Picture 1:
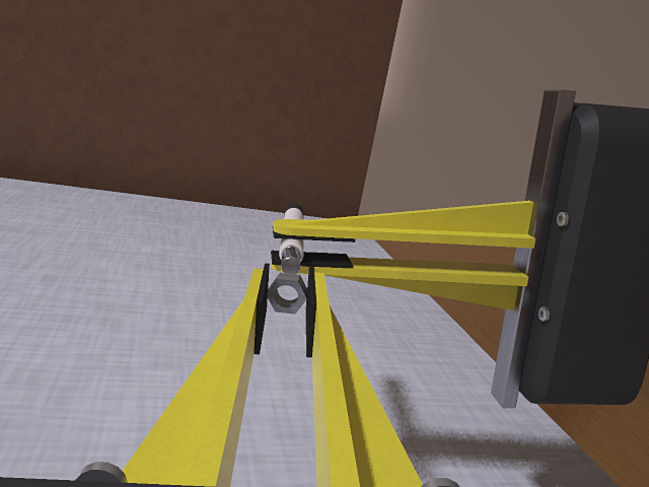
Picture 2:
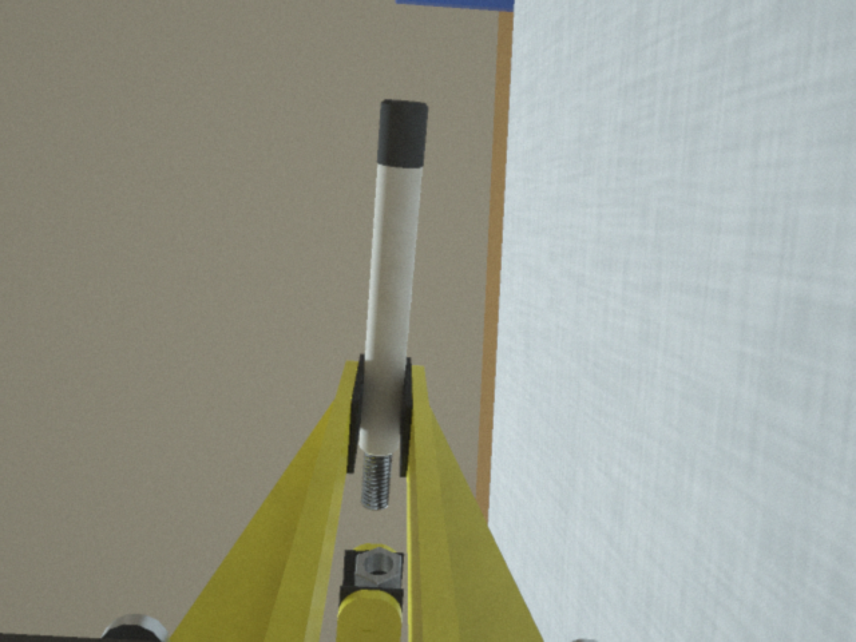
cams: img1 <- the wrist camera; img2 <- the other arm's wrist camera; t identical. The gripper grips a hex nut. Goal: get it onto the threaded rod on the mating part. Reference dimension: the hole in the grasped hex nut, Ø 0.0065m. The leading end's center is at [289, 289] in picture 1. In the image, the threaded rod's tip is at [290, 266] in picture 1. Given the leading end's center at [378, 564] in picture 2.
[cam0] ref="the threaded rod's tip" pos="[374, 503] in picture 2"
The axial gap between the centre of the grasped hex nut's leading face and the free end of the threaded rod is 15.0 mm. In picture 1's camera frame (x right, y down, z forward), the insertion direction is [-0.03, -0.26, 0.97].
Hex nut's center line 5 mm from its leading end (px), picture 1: [286, 296]
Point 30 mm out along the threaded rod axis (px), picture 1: [288, 302]
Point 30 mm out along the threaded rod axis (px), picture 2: [365, 620]
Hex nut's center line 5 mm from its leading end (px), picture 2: [378, 581]
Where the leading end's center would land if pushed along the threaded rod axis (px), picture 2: [383, 503]
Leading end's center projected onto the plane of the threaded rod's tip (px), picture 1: [290, 272]
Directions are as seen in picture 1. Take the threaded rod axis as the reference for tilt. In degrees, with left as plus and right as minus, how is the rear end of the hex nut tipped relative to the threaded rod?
+7°
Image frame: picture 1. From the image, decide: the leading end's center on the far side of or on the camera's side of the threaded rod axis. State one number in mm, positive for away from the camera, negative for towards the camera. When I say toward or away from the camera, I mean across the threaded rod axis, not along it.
+1.8
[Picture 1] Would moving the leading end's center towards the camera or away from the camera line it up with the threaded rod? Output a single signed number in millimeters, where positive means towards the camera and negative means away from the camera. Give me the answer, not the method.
+1.8
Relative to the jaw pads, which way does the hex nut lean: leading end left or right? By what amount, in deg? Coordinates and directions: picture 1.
7° right
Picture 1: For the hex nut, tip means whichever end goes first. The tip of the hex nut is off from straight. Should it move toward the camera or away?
away
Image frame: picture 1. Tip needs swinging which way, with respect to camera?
Away from the camera.
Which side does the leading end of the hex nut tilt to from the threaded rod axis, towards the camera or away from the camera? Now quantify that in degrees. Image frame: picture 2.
7° towards
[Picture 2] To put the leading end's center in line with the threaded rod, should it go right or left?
Left
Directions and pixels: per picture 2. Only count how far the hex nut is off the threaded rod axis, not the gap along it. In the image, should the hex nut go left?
Yes
